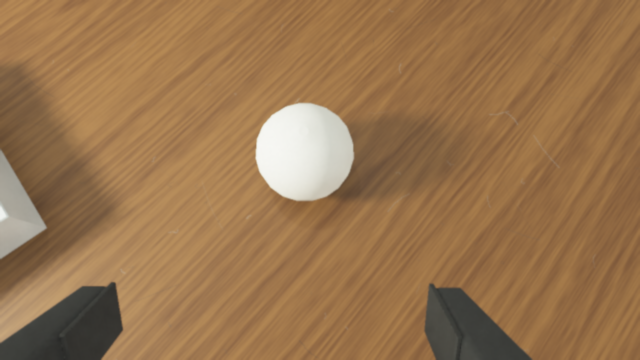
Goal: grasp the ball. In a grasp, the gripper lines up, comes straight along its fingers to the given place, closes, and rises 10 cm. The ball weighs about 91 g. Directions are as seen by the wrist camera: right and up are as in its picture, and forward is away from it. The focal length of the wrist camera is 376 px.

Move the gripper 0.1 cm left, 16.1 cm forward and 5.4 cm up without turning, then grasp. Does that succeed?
Yes
